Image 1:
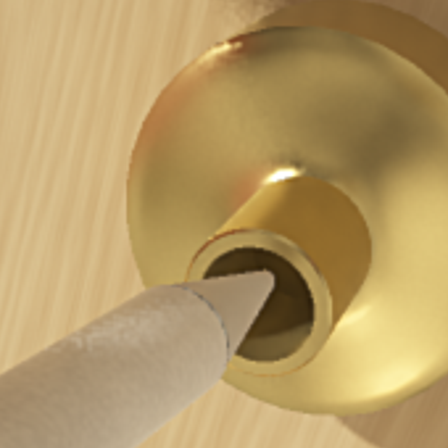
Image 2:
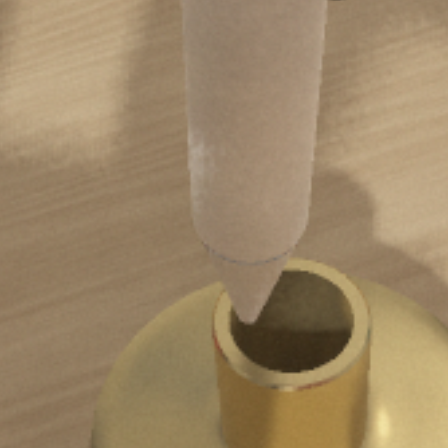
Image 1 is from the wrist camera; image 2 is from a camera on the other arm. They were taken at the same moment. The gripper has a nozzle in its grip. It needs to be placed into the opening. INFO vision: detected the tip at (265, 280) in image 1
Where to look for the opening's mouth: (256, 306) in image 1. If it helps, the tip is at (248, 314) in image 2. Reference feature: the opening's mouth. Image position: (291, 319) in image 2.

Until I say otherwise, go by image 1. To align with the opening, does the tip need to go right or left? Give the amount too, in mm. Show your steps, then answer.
Tip at (265, 280), opening at (256, 306)
Gap along the axis ≈ 3.2 mm
Pushed straight in, it lands at (273, 271)
Its miss has a component of 19.0 px right
Scale that way ≈ 8.0 px/mm
Offset = 19.0 / 8.0 = 2.4 mm
Answer: 2.4 mm left
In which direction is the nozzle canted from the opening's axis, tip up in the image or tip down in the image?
down
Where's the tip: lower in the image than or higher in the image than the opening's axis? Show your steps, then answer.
Tip at (265, 280), opening at (256, 306)
Gap along the axis ≈ 3.2 mm
Pushed straight in, it lands at (273, 271)
Its miss has a component of 36.4 px up in the image
Scale that way ≈ 8.04 px/mm
Offset = 36.4 / 8.04 = 4.5 mm
Answer: higher
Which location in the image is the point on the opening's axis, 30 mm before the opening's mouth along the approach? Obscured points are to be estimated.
(172, 410)
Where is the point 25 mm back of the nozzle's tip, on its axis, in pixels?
(166, 348)
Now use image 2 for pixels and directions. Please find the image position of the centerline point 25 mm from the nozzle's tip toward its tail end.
(250, 201)
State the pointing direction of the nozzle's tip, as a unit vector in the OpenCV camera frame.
[0.04, 0.50, 0.86]
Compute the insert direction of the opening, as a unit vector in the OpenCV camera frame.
[0.08, 0.61, 0.79]
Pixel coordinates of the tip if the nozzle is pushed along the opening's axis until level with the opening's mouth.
(249, 330)
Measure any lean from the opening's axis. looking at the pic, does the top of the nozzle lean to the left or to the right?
right
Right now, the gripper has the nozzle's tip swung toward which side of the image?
Left
